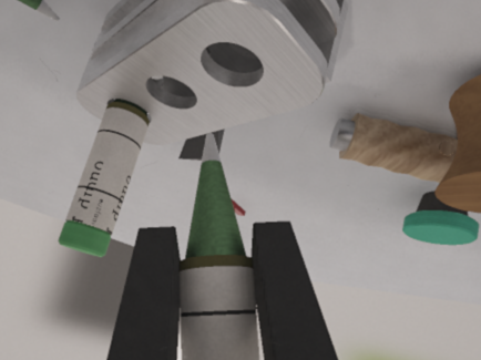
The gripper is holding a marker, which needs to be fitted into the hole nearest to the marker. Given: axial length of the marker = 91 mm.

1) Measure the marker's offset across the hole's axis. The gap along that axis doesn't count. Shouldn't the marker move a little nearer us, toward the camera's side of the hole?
No
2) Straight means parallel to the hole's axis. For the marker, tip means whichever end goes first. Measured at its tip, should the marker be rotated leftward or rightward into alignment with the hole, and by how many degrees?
Rightward, 17°
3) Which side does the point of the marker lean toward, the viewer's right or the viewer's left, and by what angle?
The viewer's left, 17°
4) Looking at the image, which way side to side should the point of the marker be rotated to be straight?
Right
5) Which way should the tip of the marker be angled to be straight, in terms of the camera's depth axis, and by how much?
Toward the camera, 4°
